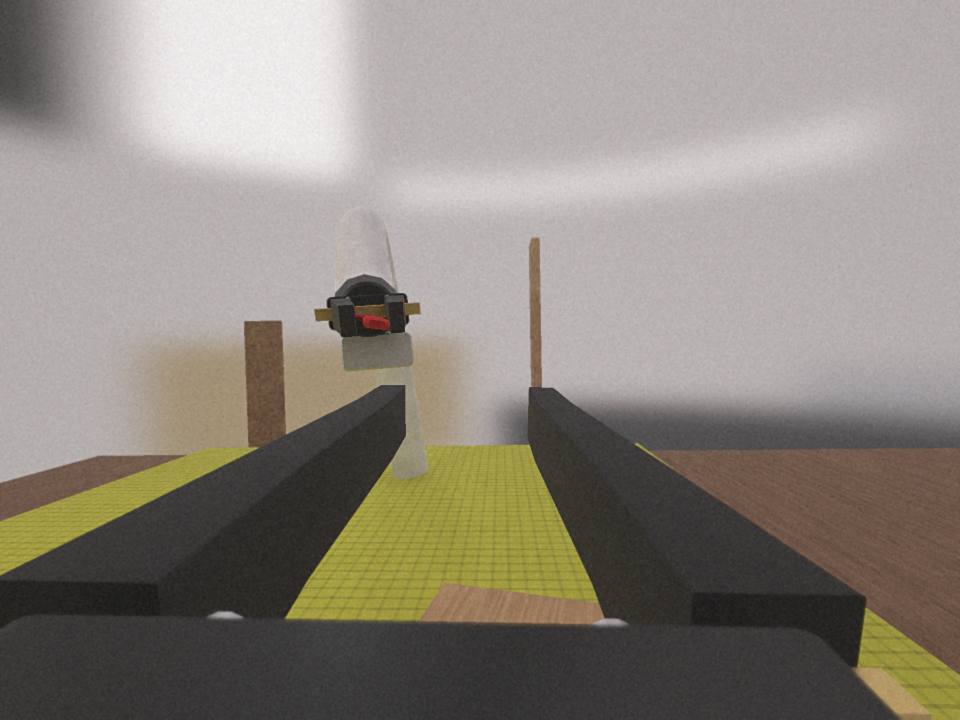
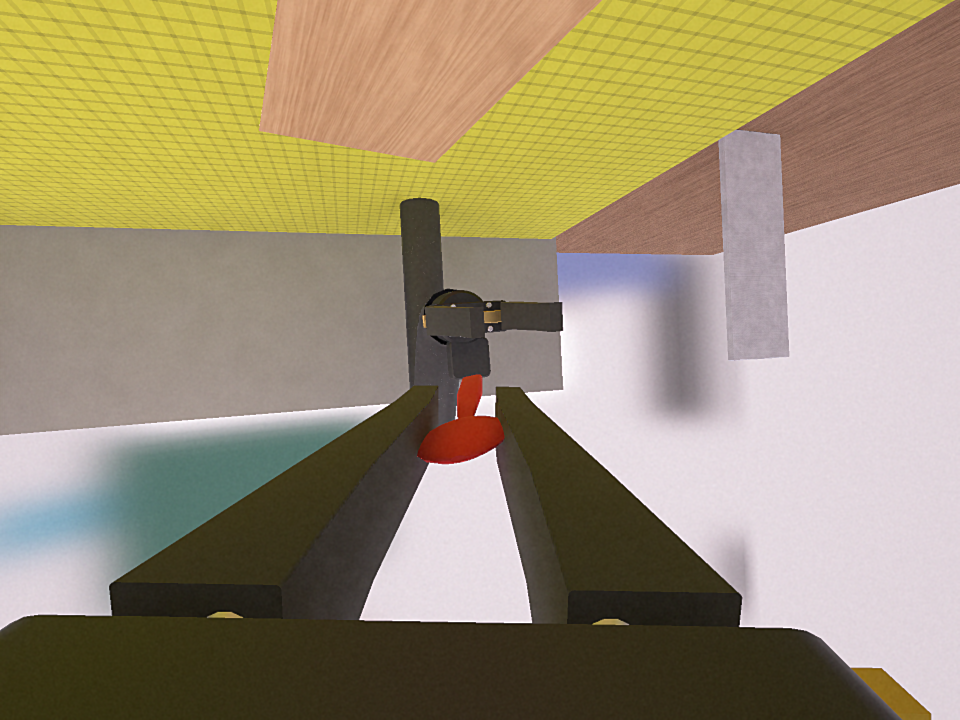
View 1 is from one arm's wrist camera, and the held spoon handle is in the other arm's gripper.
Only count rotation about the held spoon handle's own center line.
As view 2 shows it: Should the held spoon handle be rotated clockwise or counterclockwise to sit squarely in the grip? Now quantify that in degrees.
Clockwise, 13 deg

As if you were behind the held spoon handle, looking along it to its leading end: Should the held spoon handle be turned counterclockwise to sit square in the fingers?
No

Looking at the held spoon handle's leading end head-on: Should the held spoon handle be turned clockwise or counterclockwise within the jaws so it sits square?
Counterclockwise

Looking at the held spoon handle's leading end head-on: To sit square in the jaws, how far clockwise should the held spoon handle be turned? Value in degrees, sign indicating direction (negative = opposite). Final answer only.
-13
